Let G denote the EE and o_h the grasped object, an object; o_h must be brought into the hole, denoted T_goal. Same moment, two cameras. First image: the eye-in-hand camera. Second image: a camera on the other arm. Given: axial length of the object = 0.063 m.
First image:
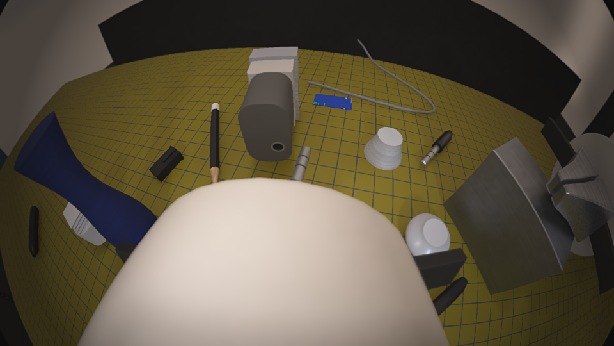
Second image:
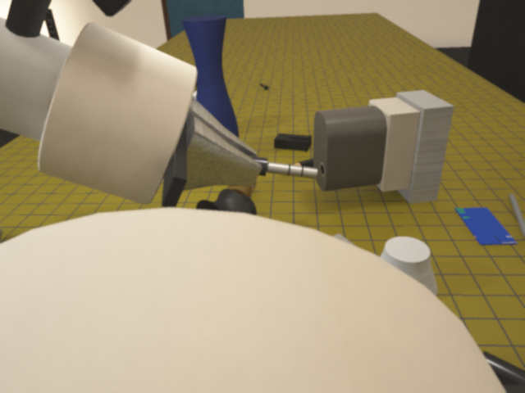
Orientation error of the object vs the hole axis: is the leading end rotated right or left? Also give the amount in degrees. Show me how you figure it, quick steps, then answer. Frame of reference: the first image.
Leading end at [306, 149]
20 mm back along its center line: [299, 172]
If it were straight, that would be at [306, 177]
The difference has a component of 7.7 px left
At about 1.88 px/mm, that's 7.7 / 1.88 = 4.1 mm
Its rear end leans asin(4.1 / 20) = 12° that way, so its leading end points right
So: 12° right
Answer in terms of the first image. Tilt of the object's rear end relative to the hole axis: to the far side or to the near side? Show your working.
If it were straight, the object would be seen about 49° from end-on
It's seen about 40° from end-on
Its rear end leans 49 - 40 = 9° to the near side, so its leading end points to the far side
So: Near side
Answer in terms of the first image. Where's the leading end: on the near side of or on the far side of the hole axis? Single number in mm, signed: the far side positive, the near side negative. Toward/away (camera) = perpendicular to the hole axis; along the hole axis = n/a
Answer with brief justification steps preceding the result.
The first image: leading end at [306, 149], hole at [278, 146]
The second image: leading end at [317, 173], hole at [322, 169]
Let g be the gap along the axis, d the offset away from the first image's camera, and s the offset to the right in the first image
s ≈ 17.5 mm
In the first image it looks -0.3 mm out along the axis: 0.75 g + 0.66 d - 0.06 s = -0.3
In the second image it looks 2.1 mm across the axis (down is positive): 0.85 d + 0.53 s = 2.1
Solving: g = 8.4 mm, d = -8.4 mm
So: -8.4
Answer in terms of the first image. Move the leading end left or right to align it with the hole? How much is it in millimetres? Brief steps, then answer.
Leading end at [306, 149], hole at [278, 146]
Gap along the axis ≈ 8.4 mm
Pushed straight in, it lands at [306, 139]
Its miss has a component of 27.7 px right
Scale that way ≈ 1.58 px/mm
Offset = 27.7 / 1.58 = 17.5 mm
So: 17.5 mm left
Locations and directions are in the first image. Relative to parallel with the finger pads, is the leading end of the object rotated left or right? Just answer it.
Right
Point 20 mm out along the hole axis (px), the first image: [275, 172]
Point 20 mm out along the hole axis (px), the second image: [291, 173]
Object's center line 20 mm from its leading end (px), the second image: [283, 169]
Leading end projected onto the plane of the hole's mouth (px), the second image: [331, 172]
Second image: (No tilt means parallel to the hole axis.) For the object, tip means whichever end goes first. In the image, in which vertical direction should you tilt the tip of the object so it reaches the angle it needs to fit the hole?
Up
